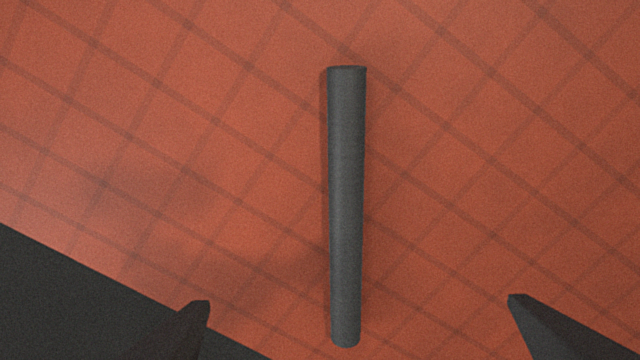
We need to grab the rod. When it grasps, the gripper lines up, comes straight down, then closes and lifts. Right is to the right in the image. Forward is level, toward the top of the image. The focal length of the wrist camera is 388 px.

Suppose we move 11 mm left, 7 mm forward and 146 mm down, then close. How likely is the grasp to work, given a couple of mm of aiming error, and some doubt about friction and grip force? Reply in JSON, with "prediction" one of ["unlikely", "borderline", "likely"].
{"prediction": "borderline"}

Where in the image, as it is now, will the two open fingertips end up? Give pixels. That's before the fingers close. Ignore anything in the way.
(251, 140) and (390, 137)

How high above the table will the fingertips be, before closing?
14 mm
